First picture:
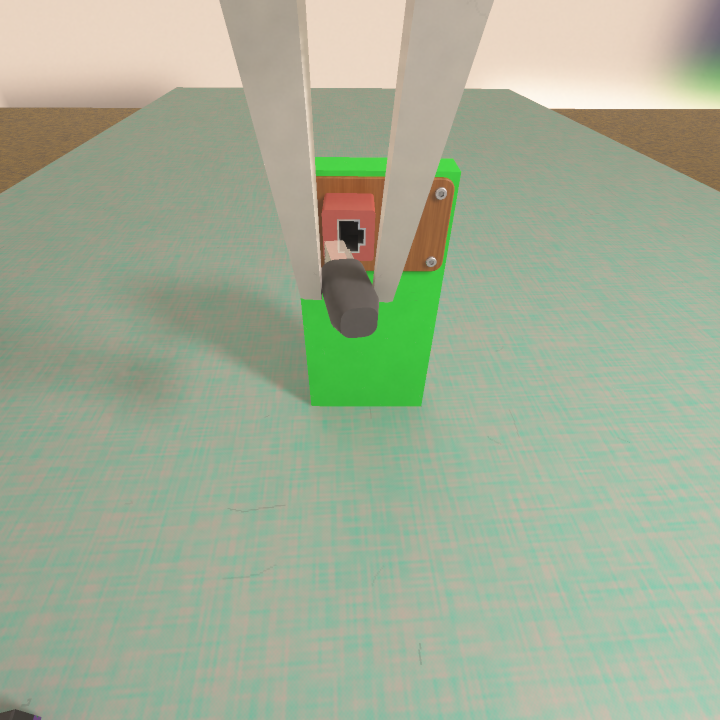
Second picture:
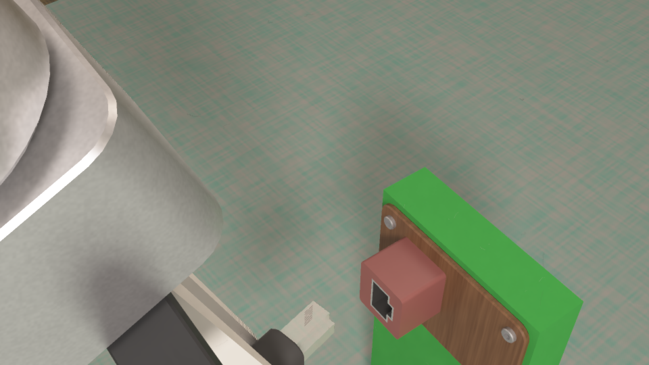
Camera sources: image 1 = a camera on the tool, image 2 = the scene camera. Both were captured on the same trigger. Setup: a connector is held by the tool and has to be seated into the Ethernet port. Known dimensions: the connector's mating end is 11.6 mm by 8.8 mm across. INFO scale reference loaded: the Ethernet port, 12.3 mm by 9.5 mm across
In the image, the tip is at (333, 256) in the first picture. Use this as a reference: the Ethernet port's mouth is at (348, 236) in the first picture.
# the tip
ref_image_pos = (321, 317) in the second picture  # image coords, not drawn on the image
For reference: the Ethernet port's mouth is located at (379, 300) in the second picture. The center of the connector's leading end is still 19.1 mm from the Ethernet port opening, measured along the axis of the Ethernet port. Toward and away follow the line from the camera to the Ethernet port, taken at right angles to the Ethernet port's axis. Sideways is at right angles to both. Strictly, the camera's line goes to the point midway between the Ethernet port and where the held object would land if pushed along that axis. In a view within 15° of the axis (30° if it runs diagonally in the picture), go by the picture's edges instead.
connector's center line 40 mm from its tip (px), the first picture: (359, 322)
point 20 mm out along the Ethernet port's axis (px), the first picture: (347, 261)
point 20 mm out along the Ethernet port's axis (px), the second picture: (328, 332)
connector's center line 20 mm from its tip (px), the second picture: (276, 359)
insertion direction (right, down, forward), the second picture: [0.81, -0.42, 0.41]
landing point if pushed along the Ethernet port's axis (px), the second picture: (370, 287)
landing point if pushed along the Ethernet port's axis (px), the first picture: (335, 232)
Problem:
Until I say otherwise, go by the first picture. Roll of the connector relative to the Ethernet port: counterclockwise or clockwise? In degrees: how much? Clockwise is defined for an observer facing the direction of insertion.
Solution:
clockwise, 2°
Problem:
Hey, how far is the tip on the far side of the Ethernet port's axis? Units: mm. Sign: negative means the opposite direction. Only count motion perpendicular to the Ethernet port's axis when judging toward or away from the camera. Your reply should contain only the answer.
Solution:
-1
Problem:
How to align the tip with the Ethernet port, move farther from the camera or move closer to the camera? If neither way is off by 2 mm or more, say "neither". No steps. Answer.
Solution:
neither
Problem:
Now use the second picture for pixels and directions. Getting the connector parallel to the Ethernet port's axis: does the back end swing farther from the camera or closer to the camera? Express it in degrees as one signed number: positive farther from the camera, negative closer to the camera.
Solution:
+6
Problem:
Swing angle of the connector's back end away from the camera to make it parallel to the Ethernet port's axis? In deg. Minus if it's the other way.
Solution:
+6
